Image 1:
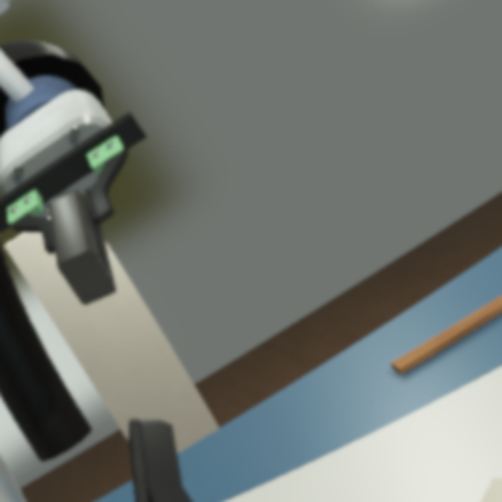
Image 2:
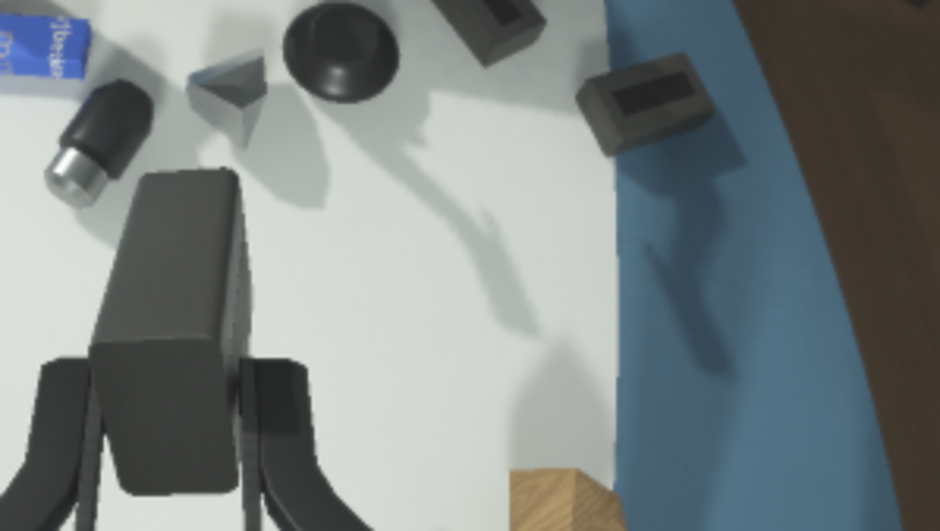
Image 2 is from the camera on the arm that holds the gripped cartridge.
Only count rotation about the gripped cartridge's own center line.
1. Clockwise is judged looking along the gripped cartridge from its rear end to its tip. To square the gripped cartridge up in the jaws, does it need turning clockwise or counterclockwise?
clockwise

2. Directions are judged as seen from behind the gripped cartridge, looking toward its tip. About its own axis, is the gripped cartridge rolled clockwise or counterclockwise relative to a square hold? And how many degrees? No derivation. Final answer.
counterclockwise, 7.1°

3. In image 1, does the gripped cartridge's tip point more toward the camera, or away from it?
toward

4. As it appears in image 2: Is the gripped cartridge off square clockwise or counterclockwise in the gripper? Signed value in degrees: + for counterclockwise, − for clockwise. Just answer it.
7.1
